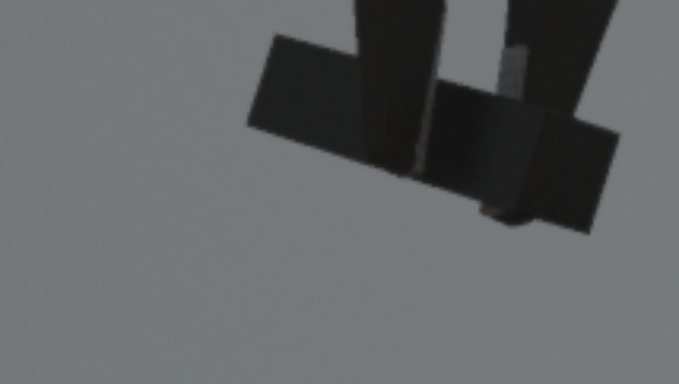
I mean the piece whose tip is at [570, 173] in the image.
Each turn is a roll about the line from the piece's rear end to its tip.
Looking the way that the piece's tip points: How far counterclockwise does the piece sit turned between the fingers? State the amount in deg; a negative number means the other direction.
-5.9
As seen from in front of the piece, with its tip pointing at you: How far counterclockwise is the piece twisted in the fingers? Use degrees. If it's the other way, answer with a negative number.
+5.9
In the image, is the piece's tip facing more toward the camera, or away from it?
toward
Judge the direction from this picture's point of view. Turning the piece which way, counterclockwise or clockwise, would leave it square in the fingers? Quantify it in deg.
5.9° clockwise
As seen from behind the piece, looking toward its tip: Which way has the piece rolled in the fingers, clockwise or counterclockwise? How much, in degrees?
5.9° clockwise
